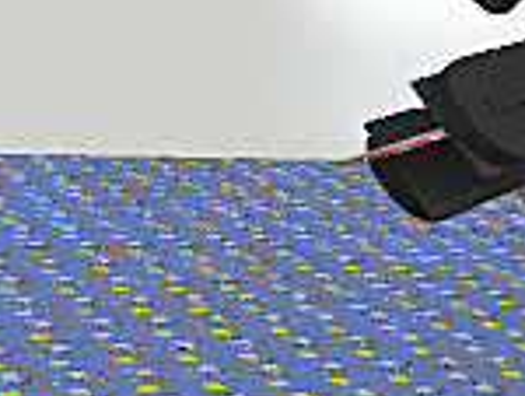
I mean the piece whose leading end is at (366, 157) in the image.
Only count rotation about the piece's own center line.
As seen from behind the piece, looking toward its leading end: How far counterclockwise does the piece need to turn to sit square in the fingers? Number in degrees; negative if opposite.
-26.0
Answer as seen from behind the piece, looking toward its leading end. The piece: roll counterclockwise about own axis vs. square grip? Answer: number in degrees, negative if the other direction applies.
26.0
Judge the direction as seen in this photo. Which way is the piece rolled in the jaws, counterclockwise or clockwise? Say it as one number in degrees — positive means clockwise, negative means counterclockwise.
26.0
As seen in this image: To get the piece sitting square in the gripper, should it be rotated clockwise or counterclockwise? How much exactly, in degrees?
Counterclockwise, 26.0°
